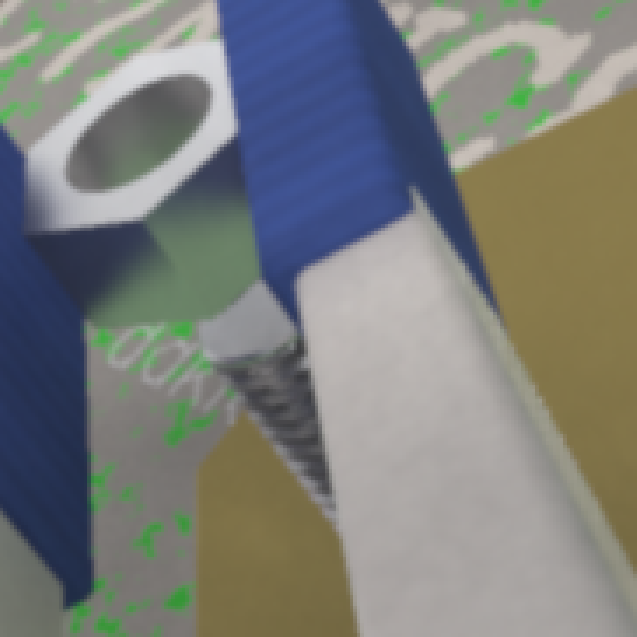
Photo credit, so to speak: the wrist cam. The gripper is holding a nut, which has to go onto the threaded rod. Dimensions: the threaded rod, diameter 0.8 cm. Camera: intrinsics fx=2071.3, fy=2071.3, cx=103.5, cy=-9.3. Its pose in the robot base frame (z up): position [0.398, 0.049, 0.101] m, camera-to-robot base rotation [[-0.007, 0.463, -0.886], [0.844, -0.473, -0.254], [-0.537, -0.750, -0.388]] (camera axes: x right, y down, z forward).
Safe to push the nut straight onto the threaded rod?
Yes. It's lined up and straight, so push it straight on.
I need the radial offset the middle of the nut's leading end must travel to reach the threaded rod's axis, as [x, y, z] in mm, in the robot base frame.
[0.0, 0.0, 0.0]
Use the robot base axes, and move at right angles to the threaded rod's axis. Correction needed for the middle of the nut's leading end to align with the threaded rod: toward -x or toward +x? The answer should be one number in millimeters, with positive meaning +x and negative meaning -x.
0.0
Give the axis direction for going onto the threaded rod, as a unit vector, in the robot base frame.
[0.00, 0.00, -1.00]
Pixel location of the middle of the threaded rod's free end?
(261, 302)
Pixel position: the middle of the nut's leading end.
(209, 232)
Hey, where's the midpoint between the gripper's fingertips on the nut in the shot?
(144, 103)
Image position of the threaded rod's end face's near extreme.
(286, 337)
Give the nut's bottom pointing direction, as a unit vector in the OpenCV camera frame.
[0.52, 0.75, 0.39]
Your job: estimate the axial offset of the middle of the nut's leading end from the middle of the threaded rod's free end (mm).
5.0
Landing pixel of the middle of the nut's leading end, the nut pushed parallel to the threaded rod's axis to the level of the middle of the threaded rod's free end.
(261, 303)
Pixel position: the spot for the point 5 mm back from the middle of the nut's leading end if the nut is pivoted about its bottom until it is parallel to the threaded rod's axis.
(156, 159)
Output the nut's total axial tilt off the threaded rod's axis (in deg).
1
